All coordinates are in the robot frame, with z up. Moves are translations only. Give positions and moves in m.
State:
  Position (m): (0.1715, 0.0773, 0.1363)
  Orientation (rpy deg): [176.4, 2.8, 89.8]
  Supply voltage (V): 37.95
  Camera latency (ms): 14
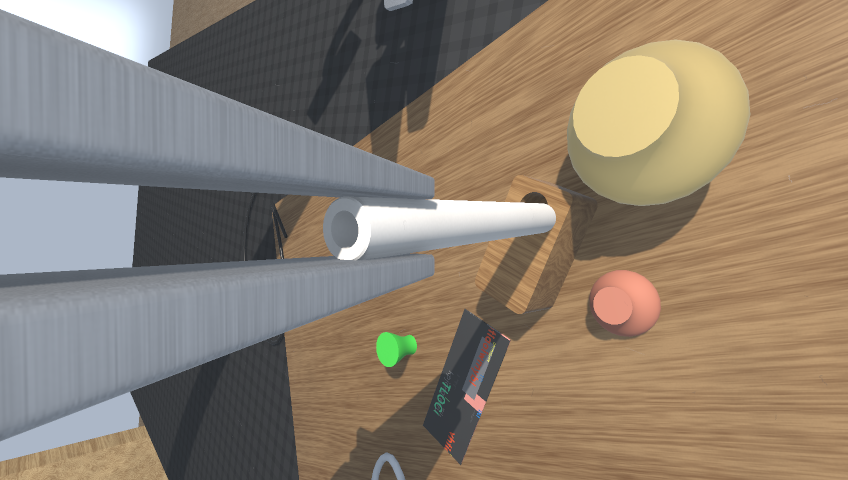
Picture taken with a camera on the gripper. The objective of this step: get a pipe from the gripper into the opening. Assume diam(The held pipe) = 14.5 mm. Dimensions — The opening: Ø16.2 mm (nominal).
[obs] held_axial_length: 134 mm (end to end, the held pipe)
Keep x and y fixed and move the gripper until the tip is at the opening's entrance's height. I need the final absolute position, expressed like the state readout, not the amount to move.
(0.1715, 0.0773, 0.1347)

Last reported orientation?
[176.4, 2.8, 89.8]
